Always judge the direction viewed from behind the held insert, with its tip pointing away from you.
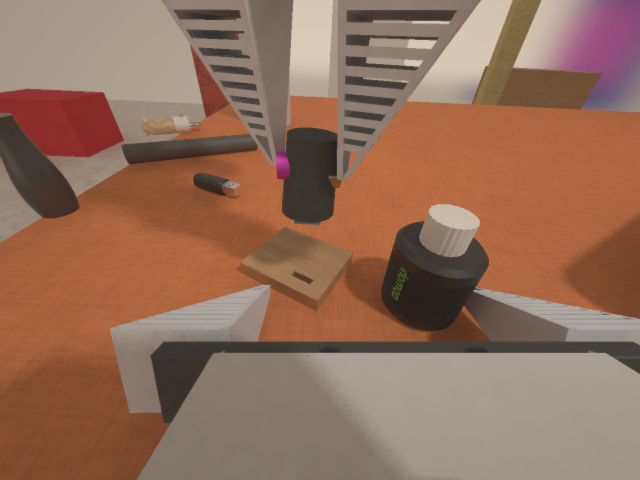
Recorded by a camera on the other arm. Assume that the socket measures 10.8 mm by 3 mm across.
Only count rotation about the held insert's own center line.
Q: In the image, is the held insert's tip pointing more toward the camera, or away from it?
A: away
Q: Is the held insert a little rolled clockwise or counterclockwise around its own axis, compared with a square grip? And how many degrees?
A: 27 degrees counterclockwise
